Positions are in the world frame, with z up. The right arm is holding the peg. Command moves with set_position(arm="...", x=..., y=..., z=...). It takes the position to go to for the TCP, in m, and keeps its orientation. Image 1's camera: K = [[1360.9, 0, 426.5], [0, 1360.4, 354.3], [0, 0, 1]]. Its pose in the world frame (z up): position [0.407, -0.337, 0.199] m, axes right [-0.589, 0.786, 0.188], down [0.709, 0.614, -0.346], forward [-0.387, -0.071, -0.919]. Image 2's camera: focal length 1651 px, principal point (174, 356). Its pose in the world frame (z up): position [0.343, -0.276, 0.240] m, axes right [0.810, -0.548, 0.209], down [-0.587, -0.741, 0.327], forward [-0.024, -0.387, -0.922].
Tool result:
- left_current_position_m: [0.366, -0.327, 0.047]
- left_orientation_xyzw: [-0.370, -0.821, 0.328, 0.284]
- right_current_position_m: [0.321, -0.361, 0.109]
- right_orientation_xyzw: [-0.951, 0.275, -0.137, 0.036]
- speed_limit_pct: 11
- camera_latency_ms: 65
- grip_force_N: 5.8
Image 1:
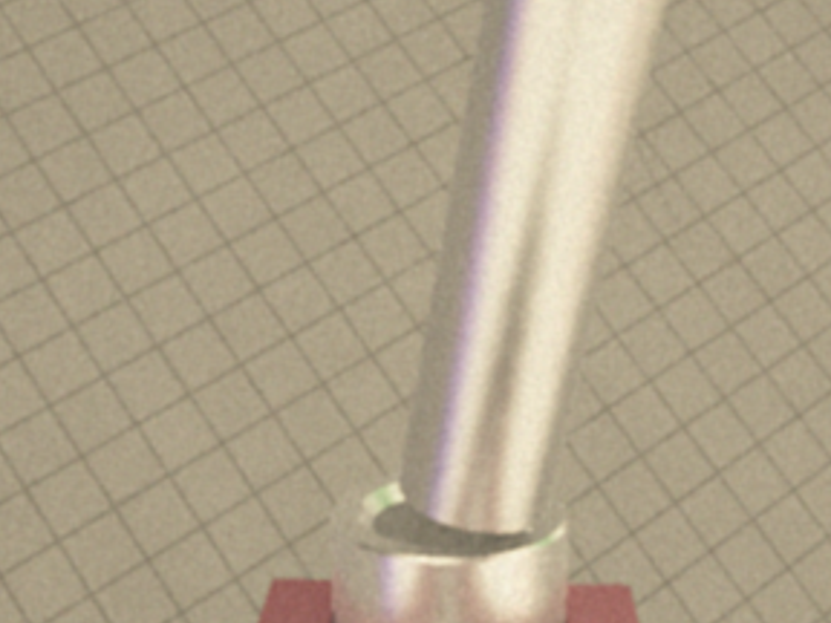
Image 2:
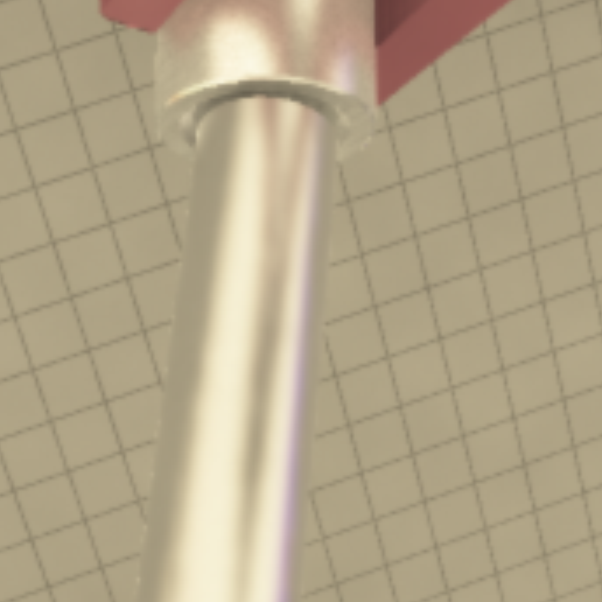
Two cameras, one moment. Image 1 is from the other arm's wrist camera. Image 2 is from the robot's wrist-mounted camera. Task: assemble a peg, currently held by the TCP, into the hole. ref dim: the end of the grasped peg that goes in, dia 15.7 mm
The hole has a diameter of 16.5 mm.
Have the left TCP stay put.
set_position(arm="left", x=0.366, y=-0.327, z=0.047)
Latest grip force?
5.8 N
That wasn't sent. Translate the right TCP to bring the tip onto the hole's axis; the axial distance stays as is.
set_position(arm="right", x=0.320, y=-0.364, z=0.105)
